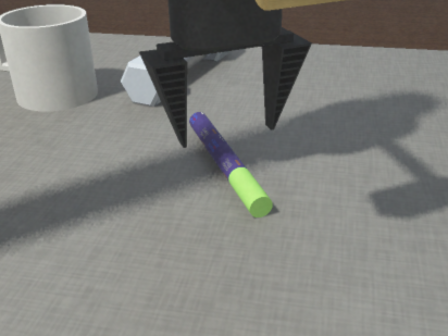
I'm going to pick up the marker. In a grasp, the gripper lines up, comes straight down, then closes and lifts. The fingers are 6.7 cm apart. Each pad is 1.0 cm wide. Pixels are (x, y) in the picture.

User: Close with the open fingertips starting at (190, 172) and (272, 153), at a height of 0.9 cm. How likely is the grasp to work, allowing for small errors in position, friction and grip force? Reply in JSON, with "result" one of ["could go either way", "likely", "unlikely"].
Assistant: {"result": "could go either way"}
